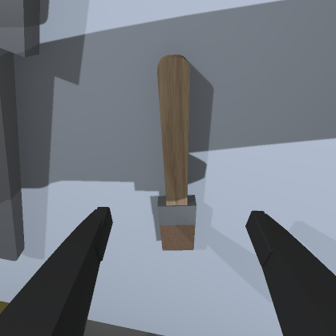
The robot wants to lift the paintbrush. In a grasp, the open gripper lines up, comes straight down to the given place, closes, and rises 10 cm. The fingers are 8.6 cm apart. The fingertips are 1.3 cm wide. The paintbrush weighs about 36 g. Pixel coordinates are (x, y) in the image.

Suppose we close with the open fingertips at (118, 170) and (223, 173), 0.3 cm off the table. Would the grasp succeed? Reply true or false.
true
